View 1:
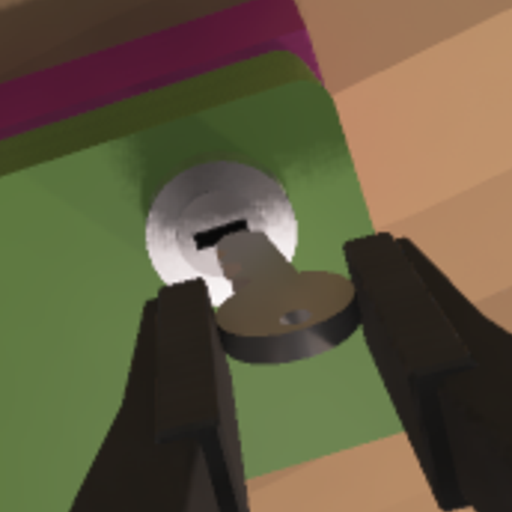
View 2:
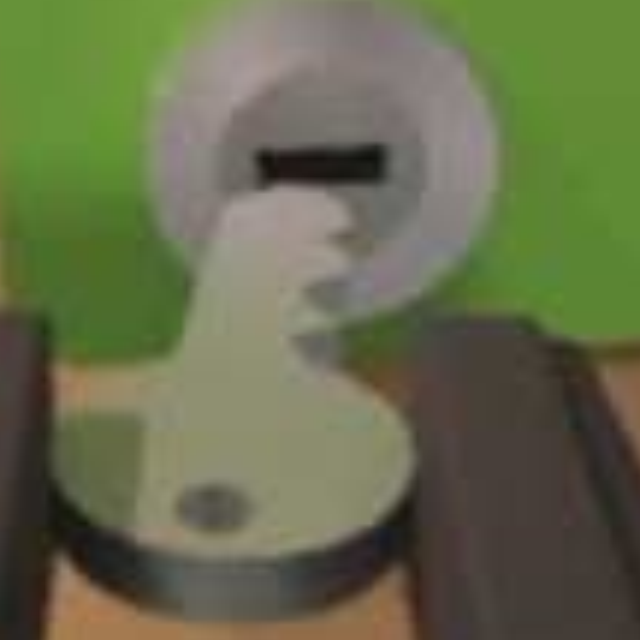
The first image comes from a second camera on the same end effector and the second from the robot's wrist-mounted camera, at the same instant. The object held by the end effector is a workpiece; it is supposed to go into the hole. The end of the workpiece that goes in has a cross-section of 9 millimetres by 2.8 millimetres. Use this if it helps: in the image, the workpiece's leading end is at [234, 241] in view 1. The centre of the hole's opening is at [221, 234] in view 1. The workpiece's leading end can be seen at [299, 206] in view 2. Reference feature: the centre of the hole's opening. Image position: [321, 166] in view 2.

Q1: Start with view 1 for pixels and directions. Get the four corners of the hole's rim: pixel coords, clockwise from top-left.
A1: [191, 234], [245, 217], [250, 234], [197, 251]
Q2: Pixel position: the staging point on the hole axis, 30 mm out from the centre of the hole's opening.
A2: [232, 305]
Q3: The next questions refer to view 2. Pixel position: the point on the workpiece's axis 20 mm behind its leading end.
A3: [261, 355]
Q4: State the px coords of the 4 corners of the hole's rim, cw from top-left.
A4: [255, 150], [386, 143], [388, 183], [257, 190]
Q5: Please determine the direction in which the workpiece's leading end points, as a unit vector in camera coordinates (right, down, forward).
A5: [0.17, -0.34, 0.93]
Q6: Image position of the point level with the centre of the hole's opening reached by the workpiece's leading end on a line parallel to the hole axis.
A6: [295, 170]
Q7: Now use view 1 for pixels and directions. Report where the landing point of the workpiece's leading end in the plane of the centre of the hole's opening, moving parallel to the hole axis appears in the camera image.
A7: [231, 230]
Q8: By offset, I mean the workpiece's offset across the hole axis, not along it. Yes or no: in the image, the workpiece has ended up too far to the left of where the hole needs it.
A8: No
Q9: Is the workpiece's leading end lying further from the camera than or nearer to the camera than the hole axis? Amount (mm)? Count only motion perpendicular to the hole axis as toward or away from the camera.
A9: 0.4 mm nearer
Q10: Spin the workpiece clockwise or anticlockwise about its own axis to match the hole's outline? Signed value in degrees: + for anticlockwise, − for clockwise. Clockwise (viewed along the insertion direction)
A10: 4
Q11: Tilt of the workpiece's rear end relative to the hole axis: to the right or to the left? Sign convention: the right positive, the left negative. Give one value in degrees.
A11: 9
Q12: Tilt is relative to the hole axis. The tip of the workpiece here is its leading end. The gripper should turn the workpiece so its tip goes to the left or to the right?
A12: So the tip goes to the right.
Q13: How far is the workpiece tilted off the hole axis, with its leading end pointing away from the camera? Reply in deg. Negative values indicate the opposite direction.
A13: 1
